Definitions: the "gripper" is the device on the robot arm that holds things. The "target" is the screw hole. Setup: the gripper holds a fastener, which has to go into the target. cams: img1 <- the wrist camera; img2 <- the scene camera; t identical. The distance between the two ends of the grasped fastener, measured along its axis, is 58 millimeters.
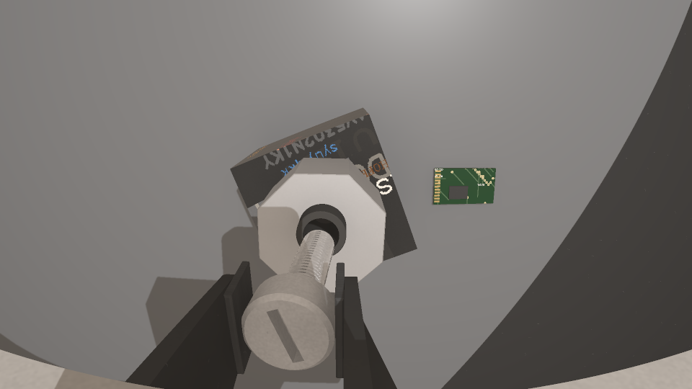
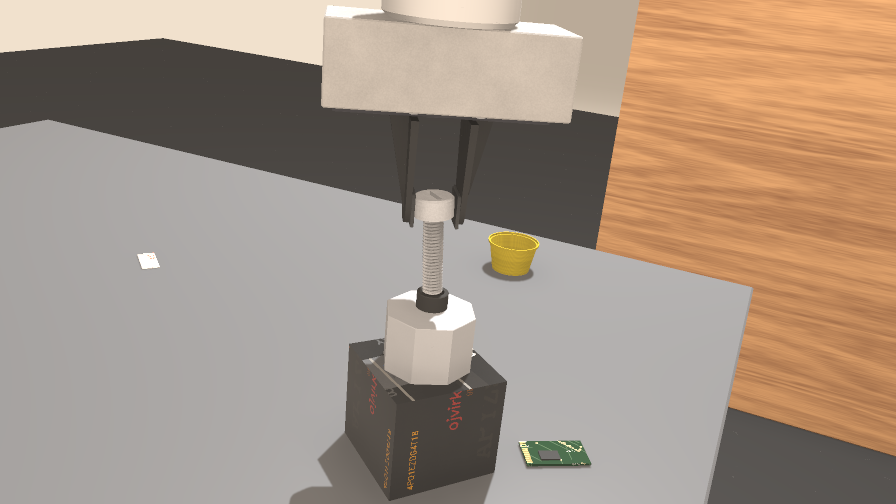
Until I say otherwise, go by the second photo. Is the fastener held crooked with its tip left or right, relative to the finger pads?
right
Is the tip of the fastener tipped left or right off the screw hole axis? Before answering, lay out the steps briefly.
Tip at [432, 290]
50 mm back along its center line: [433, 208]
If it were straight, that would be at [440, 208]
The difference has a component of 6.4 px left
At about 1.81 px/mm, that's 6.4 / 1.81 = 3.5 mm
Its tail end leans asin(3.5 / 50) = 4° that way, so its tip points right
So: right
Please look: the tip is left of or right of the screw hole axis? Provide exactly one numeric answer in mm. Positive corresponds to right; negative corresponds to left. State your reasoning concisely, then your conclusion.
Tip at [432, 290], screw hole at [433, 291]
Gap along the axis ≈ 1.6 mm
Pushed straight in, it lands at [432, 293]
Its miss has a component of 0.7 px left
Scale that way ≈ 1.73 px/mm
Offset = 0.7 / 1.73 = 0.4 mm
So: -0.4
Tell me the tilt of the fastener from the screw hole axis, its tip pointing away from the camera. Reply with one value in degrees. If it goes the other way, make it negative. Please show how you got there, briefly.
If it were straight, the fastener would be seen about 65° from end-on
It's seen about 65° from end-on
Its tail end leans 65 - 65 = 0°
So: 0
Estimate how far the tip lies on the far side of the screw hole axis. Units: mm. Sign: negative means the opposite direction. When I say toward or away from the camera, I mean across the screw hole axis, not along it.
-2.8
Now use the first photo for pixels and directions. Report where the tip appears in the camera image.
[318, 244]
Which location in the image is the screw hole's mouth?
[321, 235]
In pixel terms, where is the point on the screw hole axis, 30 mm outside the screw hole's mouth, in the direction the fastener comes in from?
[315, 272]
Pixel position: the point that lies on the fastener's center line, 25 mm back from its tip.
[307, 275]
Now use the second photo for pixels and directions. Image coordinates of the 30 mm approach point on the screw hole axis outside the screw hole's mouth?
[437, 243]
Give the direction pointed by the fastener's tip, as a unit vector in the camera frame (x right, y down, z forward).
[-0.02, 0.92, 0.38]
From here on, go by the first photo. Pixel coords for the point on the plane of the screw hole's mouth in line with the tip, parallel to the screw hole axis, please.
[319, 242]
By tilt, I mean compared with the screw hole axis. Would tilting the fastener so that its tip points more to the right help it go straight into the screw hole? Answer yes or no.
no
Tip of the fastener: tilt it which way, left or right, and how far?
4° to the left
